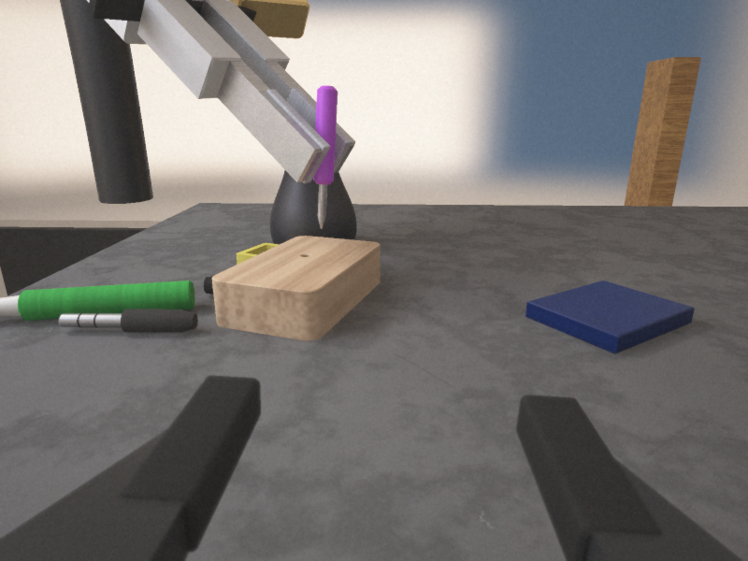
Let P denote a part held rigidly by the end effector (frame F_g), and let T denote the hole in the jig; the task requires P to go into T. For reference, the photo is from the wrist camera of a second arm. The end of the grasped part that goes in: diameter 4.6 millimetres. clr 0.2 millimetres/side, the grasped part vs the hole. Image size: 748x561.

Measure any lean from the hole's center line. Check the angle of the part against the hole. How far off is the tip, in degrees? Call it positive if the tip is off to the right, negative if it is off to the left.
-5°
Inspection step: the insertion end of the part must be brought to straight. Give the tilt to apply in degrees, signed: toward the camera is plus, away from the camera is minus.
-5°
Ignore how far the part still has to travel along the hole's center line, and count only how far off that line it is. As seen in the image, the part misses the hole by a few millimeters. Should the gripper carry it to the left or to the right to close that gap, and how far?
To the left, 8.8 mm
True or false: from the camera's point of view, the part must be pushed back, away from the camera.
False
